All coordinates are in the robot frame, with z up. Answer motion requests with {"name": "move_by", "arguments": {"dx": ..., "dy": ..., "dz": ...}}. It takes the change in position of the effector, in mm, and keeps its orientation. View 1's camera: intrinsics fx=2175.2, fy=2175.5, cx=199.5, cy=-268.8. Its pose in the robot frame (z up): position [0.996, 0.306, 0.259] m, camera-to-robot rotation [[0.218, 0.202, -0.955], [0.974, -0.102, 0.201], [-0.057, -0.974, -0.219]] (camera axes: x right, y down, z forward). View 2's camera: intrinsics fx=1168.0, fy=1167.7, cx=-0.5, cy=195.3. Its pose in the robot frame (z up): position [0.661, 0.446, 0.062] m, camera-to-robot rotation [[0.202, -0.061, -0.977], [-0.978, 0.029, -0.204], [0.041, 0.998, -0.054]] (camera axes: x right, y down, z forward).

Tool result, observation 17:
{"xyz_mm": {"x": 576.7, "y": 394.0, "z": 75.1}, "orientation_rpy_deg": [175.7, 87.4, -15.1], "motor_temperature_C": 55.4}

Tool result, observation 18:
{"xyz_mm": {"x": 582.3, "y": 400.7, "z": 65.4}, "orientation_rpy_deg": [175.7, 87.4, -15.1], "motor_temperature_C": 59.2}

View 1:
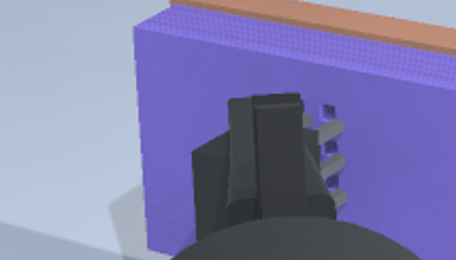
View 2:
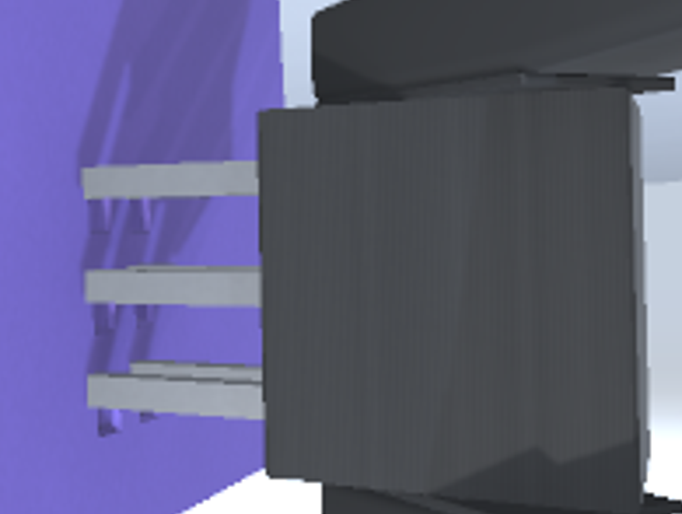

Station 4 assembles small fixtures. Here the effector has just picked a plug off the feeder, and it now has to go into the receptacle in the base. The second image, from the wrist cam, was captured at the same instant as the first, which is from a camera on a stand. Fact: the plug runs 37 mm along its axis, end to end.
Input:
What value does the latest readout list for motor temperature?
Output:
59.2 C
